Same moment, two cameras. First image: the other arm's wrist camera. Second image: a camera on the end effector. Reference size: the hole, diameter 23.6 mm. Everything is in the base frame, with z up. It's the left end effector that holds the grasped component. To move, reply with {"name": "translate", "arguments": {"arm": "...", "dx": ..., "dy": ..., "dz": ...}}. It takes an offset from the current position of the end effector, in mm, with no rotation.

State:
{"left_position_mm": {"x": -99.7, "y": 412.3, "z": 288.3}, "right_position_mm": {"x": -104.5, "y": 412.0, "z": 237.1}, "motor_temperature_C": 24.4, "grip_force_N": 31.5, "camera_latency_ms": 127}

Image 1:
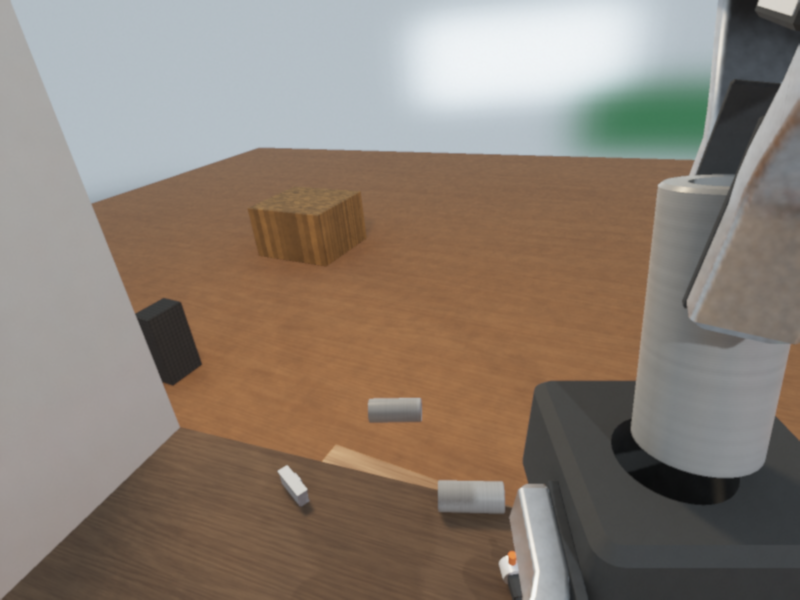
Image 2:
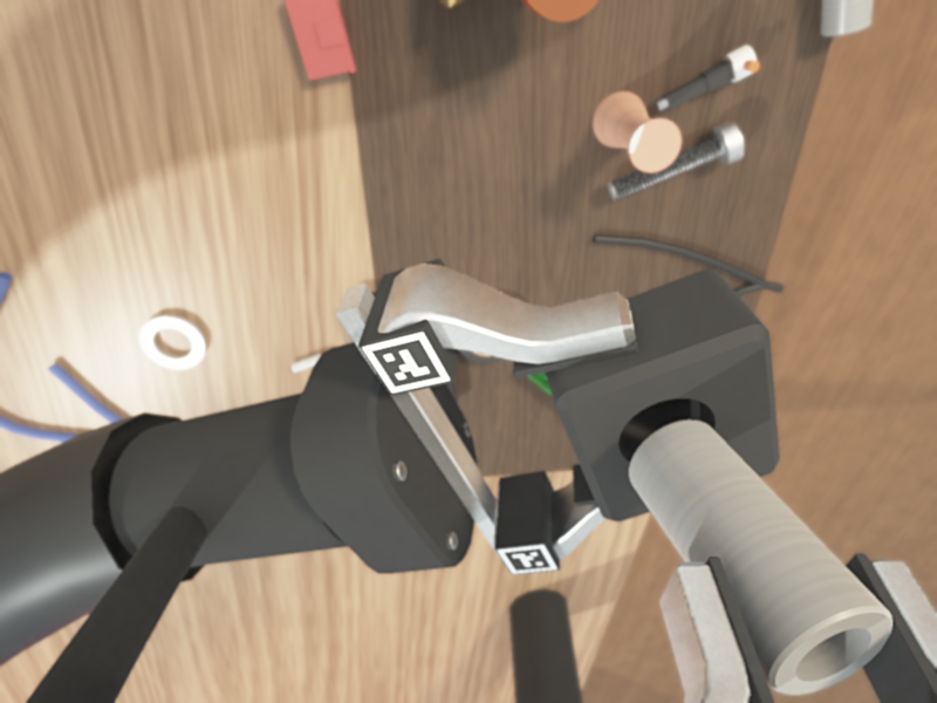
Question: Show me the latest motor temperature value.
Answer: 24.4 C
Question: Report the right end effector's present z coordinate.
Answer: 237.1 mm
